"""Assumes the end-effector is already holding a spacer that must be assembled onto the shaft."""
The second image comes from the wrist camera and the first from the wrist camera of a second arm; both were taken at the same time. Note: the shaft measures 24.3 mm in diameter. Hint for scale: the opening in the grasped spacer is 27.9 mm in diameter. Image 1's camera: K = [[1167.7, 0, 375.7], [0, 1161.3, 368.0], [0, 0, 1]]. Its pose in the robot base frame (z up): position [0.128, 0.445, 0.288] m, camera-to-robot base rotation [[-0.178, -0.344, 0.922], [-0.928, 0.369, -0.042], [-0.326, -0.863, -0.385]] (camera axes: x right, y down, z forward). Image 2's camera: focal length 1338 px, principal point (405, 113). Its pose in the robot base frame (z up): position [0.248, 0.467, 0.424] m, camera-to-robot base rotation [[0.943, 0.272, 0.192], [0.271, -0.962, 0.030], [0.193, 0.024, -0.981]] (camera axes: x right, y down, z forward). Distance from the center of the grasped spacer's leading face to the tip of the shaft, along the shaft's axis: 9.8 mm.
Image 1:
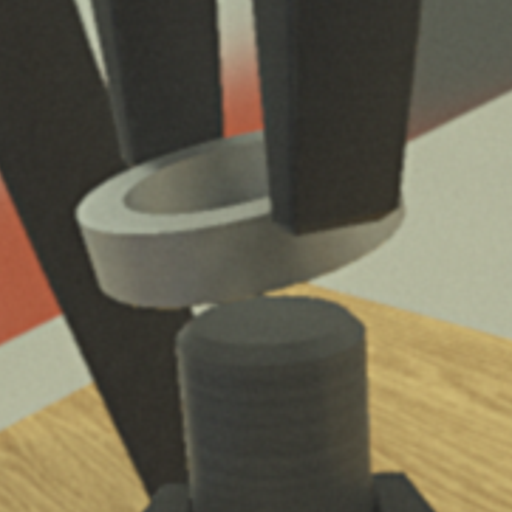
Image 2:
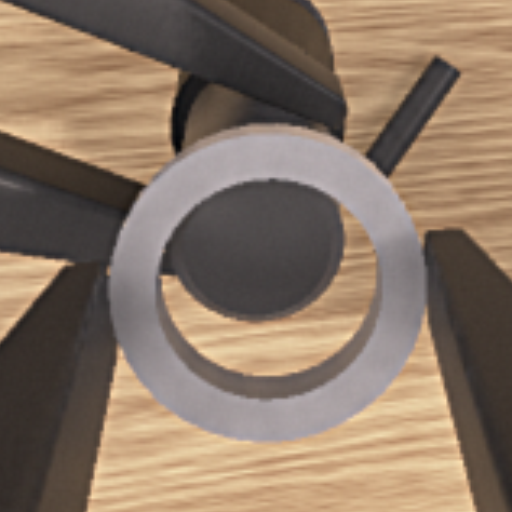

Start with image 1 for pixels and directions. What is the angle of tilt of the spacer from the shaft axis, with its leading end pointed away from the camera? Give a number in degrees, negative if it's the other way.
4

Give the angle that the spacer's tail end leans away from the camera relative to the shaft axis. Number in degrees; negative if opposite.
-4

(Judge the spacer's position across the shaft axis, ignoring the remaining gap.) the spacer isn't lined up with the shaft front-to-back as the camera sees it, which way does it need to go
forward, toward the camera

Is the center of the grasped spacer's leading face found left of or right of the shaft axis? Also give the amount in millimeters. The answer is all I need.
Left, 2 mm

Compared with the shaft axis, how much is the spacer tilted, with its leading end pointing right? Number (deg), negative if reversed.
10
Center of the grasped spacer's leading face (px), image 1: (253, 241)
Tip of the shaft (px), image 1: (270, 318)
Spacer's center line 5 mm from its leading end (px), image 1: (243, 204)
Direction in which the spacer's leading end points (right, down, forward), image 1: [0.20, 0.88, 0.43]
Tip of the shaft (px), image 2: (257, 248)
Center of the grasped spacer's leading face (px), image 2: (269, 272)
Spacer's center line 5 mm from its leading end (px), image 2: (269, 282)
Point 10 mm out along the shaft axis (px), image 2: (256, 280)
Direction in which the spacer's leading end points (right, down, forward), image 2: [-0.10, -0.13, 0.99]
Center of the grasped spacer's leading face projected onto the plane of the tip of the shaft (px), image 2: (269, 241)
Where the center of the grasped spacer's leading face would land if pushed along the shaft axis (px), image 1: (258, 316)

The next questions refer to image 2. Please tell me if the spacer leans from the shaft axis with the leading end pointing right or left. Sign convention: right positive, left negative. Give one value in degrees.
0

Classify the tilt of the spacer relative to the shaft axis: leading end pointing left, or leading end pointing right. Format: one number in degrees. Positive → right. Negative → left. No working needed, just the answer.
0
